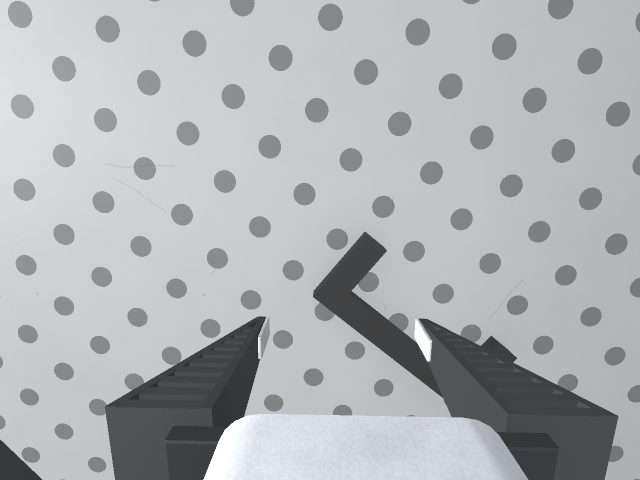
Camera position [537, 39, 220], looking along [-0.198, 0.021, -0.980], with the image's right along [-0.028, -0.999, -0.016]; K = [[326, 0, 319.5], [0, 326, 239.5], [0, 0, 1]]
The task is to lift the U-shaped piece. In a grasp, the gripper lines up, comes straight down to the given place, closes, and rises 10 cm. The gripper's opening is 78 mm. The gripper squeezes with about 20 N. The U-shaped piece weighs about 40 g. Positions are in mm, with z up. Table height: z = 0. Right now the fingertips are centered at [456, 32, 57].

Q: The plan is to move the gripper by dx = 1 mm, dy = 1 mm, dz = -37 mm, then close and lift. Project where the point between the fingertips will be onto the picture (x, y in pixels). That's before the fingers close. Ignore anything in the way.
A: [337, 298]

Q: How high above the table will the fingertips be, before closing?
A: 20 mm

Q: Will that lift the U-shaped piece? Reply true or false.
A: false

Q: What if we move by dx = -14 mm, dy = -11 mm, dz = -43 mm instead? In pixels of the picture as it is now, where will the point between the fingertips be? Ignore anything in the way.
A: [356, 317]

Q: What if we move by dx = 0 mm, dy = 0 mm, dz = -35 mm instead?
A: [339, 301]
